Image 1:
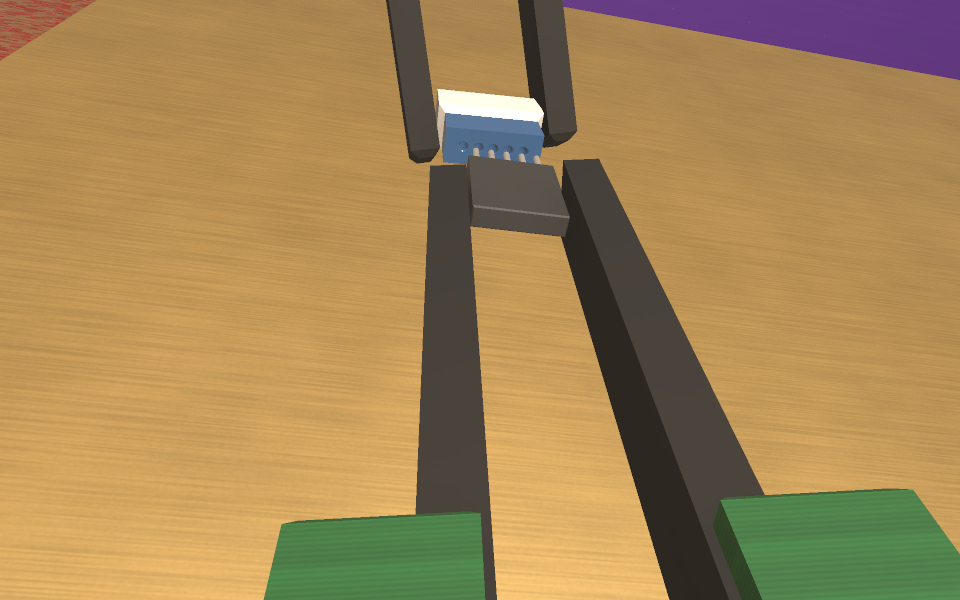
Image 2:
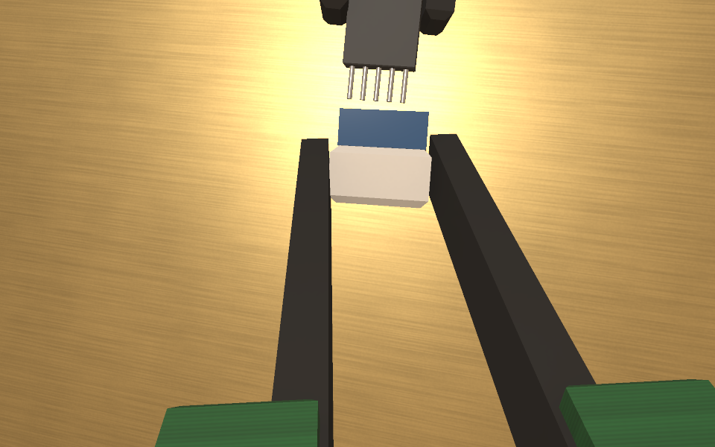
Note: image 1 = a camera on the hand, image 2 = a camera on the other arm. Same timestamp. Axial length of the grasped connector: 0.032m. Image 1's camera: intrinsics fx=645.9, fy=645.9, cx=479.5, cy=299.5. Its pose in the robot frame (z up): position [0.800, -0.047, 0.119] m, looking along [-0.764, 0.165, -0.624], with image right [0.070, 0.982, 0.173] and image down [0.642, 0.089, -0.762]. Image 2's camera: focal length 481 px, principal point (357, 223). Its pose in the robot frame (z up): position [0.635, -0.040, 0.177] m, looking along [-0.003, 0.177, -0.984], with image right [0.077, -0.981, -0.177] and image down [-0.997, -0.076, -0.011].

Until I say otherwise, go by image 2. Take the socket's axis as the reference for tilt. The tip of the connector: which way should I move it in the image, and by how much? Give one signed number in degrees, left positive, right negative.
-2°

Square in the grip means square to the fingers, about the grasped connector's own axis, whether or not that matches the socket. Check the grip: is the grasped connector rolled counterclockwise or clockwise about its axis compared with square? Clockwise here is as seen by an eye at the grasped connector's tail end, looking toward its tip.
clockwise

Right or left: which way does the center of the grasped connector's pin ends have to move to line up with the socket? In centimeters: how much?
0.26 cm right

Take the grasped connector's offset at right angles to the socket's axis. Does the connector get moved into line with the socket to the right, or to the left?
right

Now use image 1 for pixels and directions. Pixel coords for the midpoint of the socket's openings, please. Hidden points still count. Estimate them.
(493, 149)

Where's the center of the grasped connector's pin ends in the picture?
(506, 154)

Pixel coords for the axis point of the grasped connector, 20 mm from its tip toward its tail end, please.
(514, 193)

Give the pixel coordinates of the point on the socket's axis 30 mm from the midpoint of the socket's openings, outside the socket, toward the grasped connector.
(509, 209)

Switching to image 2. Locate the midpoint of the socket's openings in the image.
(385, 112)

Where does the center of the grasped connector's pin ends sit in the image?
(375, 100)

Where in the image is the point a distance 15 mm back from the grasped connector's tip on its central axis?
(381, 41)

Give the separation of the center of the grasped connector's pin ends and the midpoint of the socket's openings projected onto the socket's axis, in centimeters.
0.28

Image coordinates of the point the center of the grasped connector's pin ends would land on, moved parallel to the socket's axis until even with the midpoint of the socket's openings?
(375, 111)

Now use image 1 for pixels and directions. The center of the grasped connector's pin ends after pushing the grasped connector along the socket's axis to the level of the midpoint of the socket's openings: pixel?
(504, 149)
